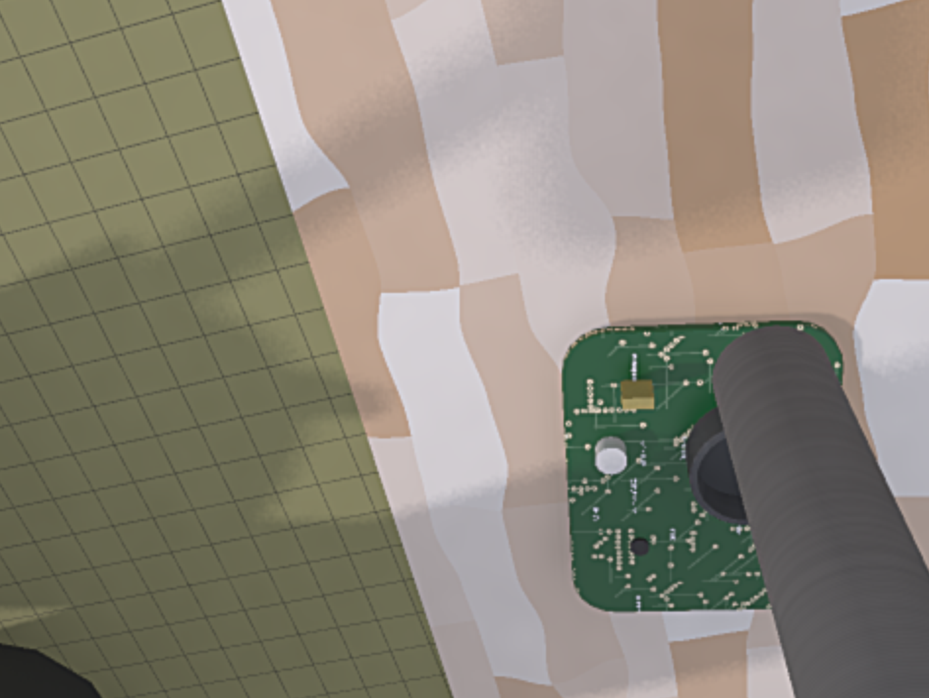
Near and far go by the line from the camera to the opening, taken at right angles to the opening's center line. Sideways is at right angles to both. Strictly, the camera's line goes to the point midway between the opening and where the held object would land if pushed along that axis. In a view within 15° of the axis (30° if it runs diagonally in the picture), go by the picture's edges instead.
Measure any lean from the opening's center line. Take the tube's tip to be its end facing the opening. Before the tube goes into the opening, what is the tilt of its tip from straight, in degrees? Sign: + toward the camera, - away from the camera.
+5°
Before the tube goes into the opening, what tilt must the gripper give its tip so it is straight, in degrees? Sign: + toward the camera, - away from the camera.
-5°
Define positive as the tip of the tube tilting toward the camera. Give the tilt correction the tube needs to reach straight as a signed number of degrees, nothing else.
-5
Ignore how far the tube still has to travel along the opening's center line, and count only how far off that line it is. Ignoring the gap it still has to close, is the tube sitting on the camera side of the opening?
Yes
